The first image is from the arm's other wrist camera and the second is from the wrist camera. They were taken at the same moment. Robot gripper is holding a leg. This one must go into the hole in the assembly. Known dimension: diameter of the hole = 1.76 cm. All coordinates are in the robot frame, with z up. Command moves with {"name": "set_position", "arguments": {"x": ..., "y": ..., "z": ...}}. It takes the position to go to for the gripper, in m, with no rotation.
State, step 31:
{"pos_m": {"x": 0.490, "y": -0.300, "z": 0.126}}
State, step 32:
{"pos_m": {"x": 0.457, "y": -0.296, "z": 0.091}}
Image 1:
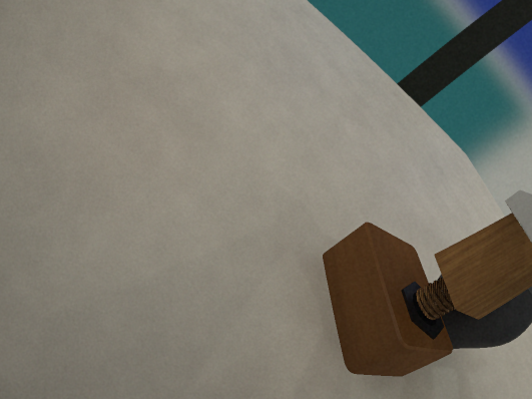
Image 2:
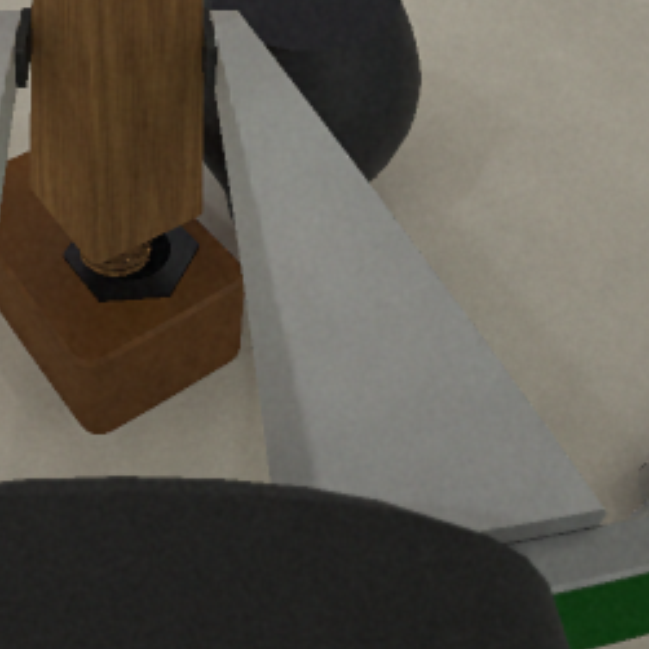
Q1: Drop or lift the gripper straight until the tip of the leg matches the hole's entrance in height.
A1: {"name": "set_position", "arguments": {"x": 0.457, "y": -0.296, "z": 0.088}}
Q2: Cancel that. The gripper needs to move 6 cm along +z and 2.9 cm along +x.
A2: {"name": "set_position", "arguments": {"x": 0.486, "y": -0.296, "z": 0.151}}
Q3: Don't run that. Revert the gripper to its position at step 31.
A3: {"name": "set_position", "arguments": {"x": 0.490, "y": -0.300, "z": 0.126}}
